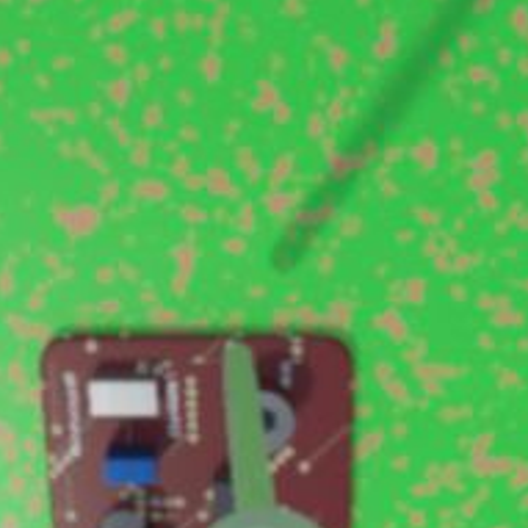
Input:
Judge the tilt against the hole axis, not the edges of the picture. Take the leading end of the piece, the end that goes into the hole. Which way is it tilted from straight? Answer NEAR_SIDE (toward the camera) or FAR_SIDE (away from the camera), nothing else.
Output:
FAR_SIDE
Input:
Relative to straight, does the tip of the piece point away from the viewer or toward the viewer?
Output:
away
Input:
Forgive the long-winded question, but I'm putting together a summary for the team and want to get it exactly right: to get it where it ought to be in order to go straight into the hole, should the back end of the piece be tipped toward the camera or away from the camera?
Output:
Away
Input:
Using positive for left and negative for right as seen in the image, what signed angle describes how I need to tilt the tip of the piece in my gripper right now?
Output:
-3°
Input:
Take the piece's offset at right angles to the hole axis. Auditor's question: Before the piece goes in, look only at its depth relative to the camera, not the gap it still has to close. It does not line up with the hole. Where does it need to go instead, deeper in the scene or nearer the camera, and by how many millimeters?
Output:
Deeper in the scene, 11.4 mm
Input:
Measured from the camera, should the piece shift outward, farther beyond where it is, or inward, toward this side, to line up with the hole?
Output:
Outward
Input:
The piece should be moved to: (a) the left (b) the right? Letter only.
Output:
b
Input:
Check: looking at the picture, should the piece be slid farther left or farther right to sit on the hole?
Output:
Farther right
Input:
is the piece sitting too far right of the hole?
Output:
no
